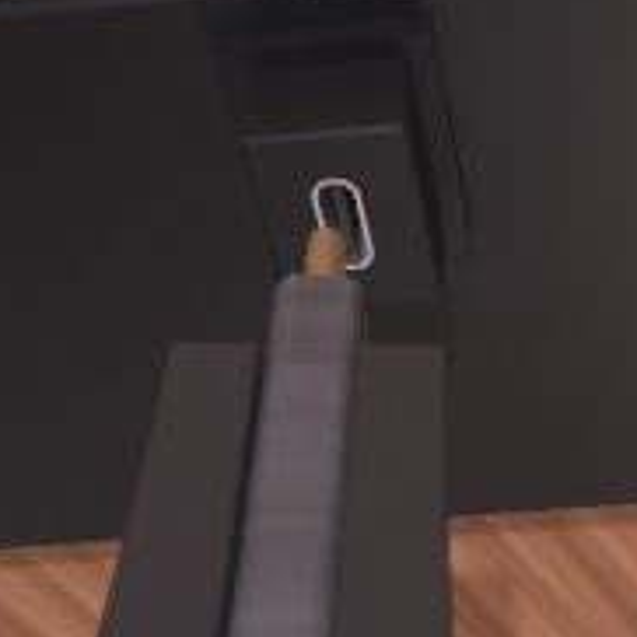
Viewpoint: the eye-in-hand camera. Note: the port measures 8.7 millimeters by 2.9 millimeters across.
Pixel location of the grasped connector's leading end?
(328, 274)
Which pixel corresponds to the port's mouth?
(343, 225)
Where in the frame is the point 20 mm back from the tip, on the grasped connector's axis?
(309, 454)
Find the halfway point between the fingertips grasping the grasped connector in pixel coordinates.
(313, 416)
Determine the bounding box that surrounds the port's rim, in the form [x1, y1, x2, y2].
[317, 182, 368, 265]
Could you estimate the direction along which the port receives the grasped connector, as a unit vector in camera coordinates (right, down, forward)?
[0.02, -0.74, 0.67]
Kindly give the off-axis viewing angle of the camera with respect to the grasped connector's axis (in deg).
35.4
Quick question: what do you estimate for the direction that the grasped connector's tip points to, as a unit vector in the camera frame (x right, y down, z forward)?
[0.01, -0.62, 0.78]
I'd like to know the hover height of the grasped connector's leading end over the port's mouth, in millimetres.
10.7
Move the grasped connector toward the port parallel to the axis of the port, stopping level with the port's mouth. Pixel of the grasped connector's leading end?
(338, 174)
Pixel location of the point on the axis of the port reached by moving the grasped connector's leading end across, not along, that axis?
(333, 325)
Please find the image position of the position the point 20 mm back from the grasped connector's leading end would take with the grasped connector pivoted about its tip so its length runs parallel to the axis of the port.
(306, 489)
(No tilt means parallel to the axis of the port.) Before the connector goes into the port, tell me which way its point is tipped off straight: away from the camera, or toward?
Away
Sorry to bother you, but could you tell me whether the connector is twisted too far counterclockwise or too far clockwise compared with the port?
Clockwise
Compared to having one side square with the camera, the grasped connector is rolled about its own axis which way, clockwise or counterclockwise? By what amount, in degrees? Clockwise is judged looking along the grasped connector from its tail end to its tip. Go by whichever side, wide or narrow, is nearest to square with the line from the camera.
7.0° counterclockwise
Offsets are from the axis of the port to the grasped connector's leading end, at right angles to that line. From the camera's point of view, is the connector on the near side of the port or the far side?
The near side.
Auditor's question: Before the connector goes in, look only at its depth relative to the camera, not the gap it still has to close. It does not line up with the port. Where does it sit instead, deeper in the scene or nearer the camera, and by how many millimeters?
Nearer the camera, 5.1 mm
